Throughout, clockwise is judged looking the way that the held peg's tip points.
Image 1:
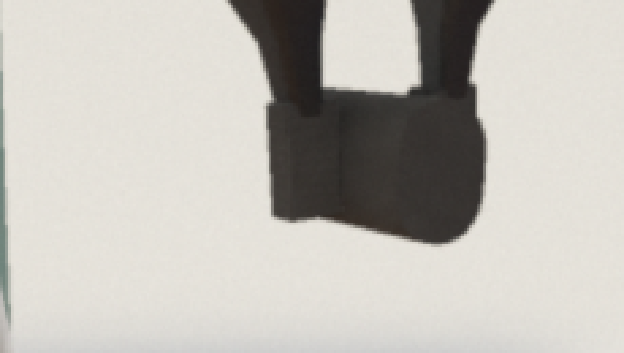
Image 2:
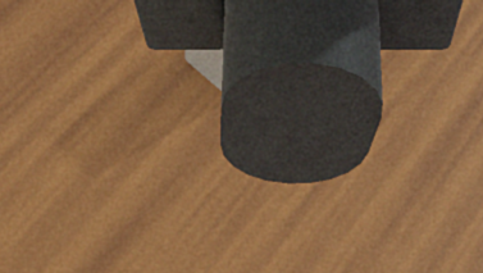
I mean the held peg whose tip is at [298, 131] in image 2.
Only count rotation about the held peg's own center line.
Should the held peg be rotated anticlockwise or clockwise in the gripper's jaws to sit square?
clockwise
